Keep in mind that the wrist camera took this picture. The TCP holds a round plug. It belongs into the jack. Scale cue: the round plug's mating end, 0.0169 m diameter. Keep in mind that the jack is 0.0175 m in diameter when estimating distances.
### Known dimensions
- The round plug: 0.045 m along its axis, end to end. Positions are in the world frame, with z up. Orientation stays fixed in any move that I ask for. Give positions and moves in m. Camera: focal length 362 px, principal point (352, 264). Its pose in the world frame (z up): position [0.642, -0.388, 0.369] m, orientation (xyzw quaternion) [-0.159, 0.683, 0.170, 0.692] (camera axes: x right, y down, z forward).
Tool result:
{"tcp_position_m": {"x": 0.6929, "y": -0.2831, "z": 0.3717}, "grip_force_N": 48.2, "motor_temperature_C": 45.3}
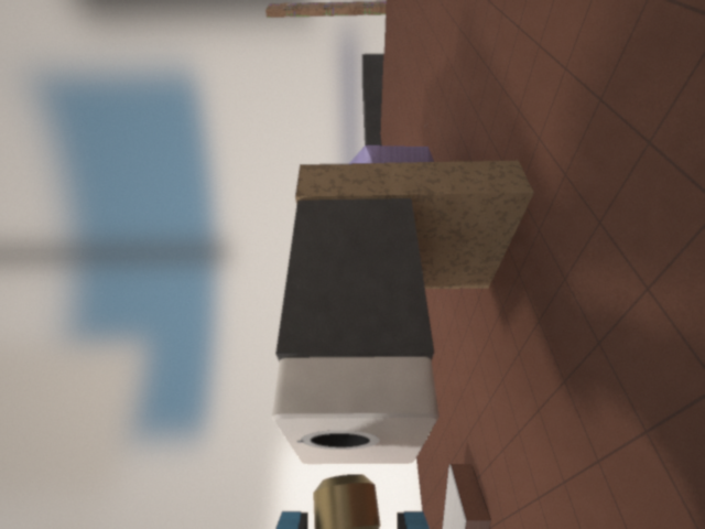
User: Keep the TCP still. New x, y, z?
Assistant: {"x": 0.6929, "y": -0.2831, "z": 0.3717}

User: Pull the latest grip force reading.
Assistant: 48.2 N
